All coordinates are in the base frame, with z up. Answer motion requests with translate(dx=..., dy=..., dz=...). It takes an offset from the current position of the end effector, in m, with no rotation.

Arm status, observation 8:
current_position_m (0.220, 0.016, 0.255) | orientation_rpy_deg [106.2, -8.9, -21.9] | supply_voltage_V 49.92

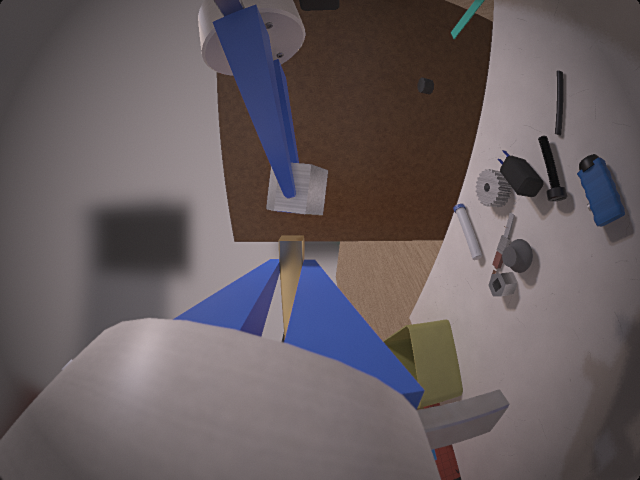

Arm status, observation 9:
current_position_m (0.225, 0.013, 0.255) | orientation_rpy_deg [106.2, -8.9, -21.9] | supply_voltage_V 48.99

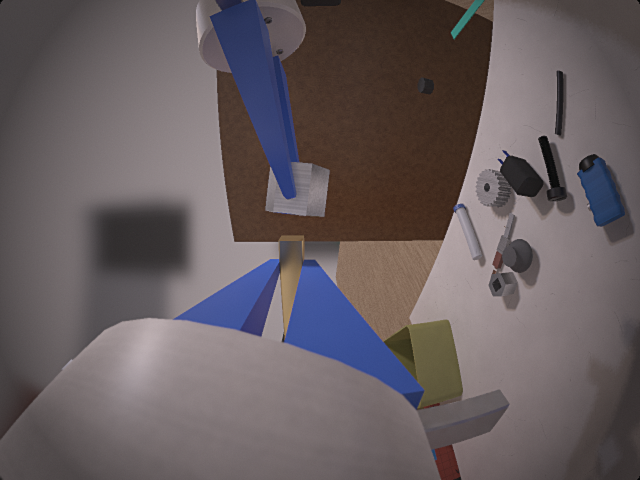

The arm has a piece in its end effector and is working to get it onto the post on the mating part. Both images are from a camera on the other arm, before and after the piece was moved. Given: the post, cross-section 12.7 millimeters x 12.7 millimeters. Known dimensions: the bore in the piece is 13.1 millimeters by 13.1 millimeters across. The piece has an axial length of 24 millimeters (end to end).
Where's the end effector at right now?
(0.225, 0.013, 0.255)
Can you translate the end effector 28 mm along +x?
translate(dx=0.028, dy=0.000, dz=0.000)
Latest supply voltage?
48.99 V
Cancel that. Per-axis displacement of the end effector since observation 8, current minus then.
(0.005, -0.003, 0.000)
